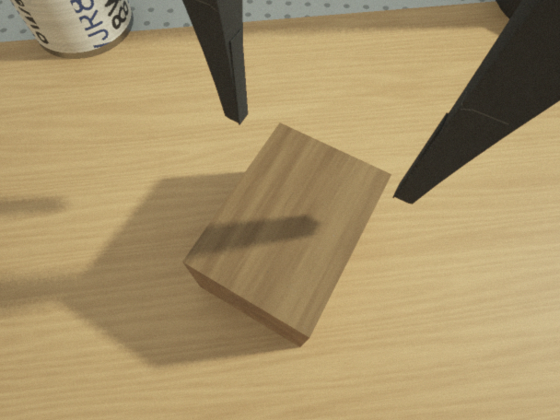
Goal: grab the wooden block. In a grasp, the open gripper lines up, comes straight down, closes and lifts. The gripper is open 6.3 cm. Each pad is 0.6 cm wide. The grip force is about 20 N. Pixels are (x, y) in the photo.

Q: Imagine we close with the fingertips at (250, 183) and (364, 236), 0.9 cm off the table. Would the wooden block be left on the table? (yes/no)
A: no
